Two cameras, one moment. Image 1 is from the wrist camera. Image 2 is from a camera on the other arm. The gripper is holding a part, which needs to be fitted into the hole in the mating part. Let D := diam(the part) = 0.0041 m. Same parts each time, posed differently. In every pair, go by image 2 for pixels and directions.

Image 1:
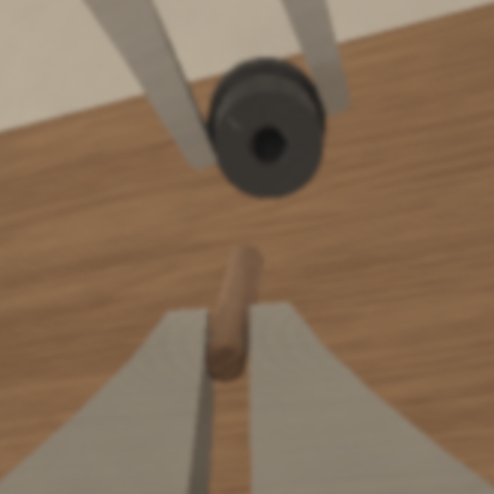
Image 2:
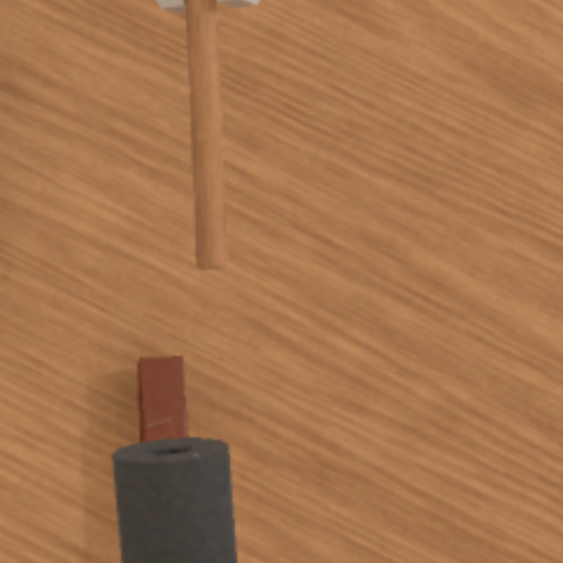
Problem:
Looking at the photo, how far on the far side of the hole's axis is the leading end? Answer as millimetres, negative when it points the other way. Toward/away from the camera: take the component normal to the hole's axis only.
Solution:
9
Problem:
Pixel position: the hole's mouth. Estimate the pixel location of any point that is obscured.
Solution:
[170, 449]

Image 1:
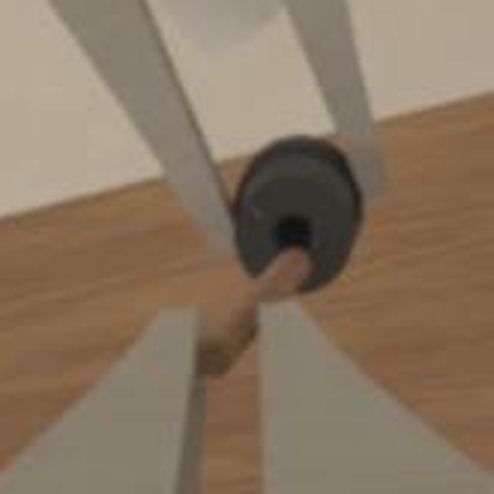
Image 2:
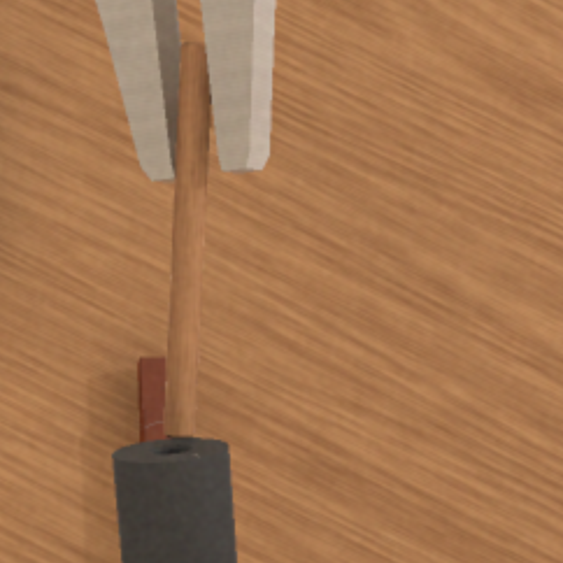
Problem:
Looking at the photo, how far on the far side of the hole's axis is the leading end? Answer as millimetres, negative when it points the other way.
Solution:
3
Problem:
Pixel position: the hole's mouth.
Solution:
[170, 449]

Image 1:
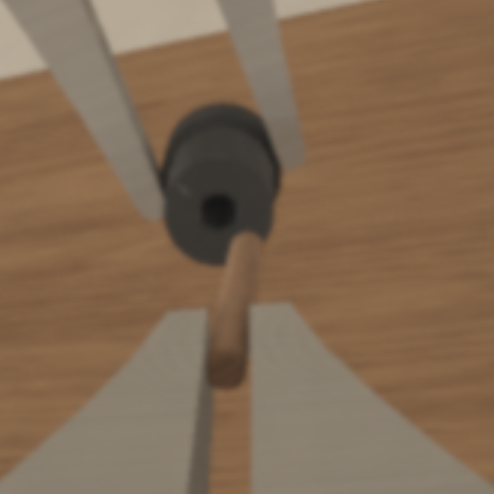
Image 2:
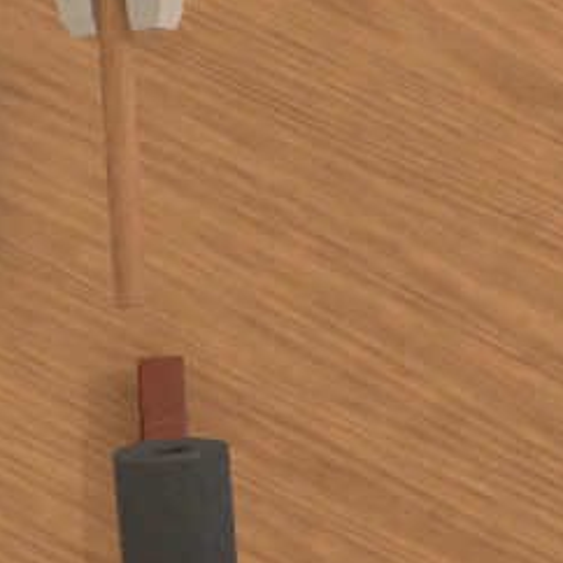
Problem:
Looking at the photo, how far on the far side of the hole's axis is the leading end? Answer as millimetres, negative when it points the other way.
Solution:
1
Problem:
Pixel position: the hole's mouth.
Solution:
[170, 449]
